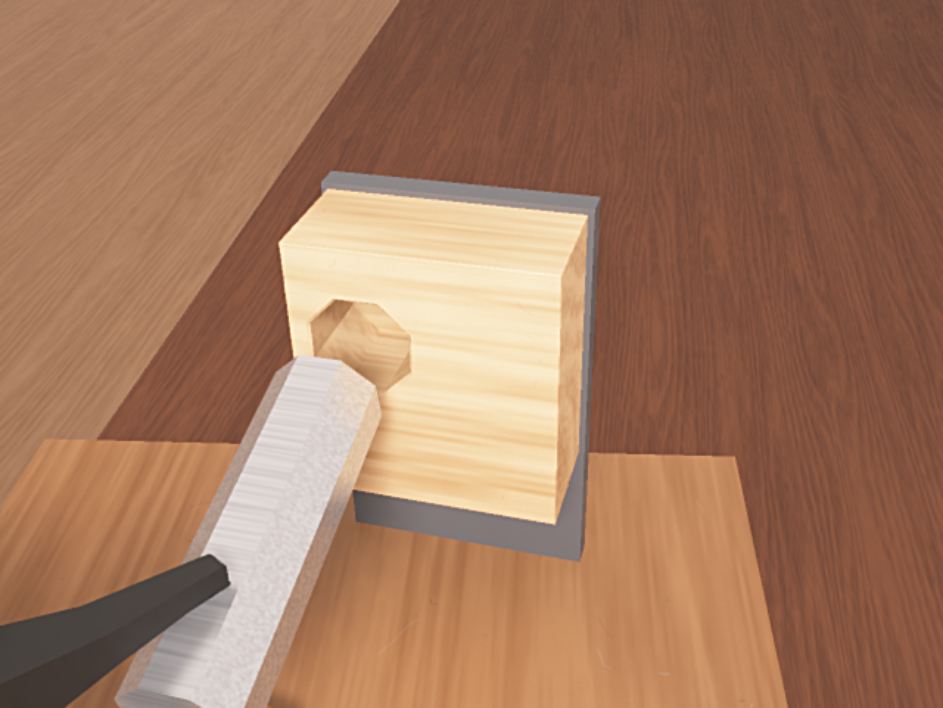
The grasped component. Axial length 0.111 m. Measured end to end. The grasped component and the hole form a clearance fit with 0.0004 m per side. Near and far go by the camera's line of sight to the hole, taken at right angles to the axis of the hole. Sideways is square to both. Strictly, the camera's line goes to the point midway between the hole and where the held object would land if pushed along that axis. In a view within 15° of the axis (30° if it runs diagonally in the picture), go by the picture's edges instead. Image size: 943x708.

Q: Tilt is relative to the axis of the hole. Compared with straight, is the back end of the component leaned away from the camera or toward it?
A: Away from the camera

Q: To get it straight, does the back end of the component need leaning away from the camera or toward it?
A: Toward the camera

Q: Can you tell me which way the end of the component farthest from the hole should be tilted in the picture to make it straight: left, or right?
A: Left

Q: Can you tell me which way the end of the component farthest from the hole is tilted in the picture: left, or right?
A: Right

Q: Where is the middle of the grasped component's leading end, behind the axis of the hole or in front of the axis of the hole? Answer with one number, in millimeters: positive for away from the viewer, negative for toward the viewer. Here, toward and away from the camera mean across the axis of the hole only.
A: 7

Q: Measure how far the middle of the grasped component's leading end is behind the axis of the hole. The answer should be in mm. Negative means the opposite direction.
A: 7

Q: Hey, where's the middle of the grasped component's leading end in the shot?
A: (328, 393)

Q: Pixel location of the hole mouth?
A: (359, 348)

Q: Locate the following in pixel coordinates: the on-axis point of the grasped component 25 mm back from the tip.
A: (301, 456)

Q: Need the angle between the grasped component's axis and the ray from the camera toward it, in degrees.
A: 54

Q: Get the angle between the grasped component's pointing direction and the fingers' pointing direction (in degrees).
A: 32

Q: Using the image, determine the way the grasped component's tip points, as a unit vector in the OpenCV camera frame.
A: [0.25, -0.71, 0.65]

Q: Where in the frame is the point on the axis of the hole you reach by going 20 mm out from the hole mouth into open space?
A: (336, 383)

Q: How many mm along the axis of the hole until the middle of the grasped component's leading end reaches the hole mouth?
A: 19 mm

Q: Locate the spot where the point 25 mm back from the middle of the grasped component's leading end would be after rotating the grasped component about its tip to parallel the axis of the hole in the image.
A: (297, 441)

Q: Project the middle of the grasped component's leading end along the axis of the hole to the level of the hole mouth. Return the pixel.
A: (350, 361)

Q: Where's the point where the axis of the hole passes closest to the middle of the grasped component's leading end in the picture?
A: (338, 380)
